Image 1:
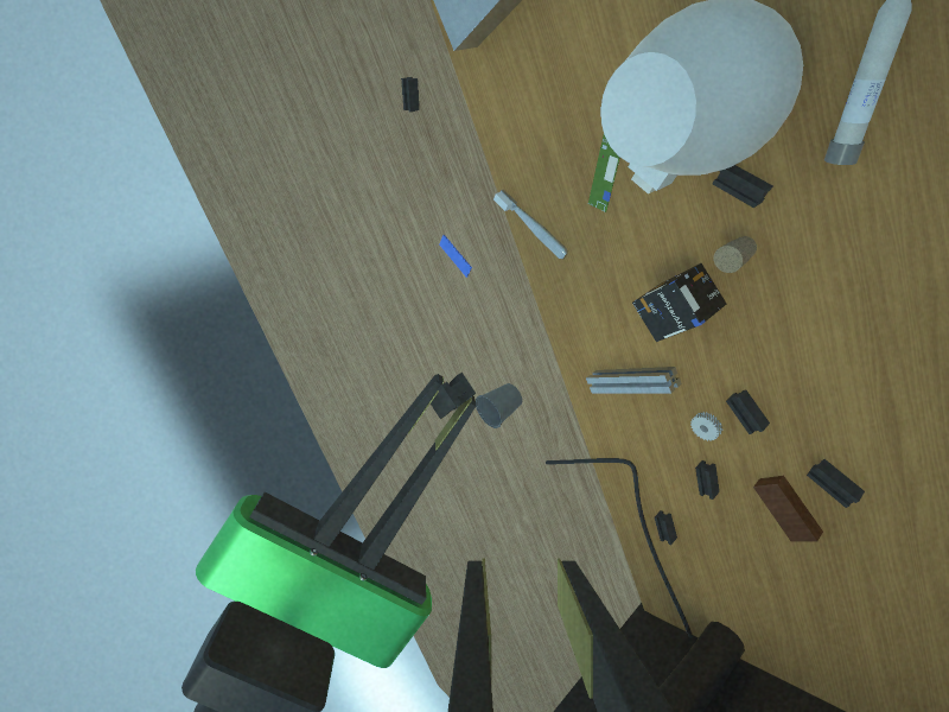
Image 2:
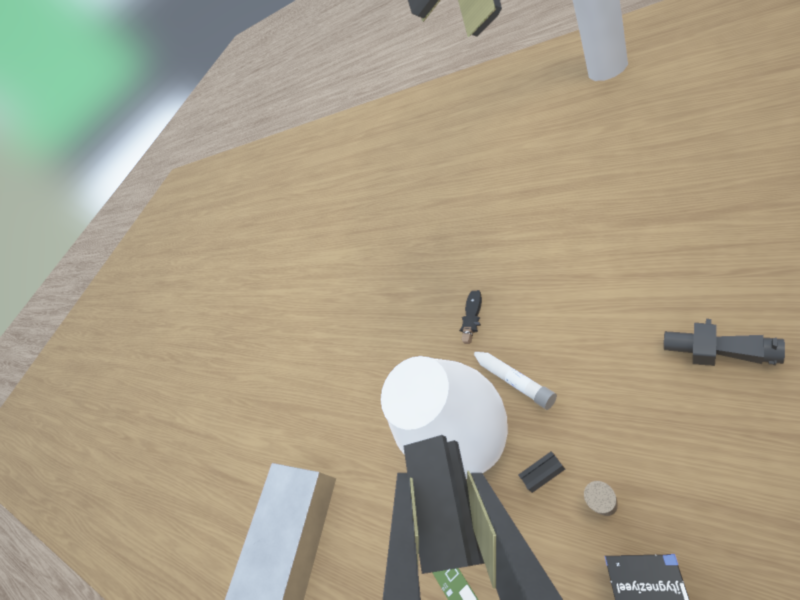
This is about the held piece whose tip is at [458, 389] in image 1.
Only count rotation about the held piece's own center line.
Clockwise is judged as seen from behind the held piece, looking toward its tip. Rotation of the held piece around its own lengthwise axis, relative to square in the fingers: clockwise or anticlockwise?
anticlockwise
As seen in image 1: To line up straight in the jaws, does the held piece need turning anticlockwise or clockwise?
anticlockwise
